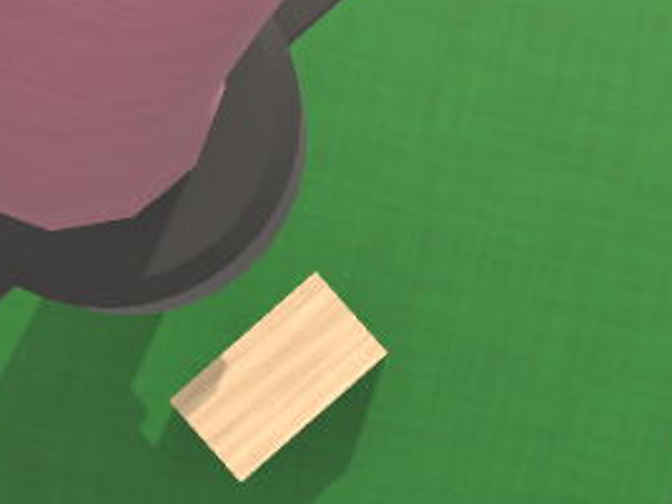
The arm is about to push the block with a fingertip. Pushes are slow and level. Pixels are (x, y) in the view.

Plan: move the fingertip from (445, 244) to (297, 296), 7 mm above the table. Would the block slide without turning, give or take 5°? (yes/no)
no
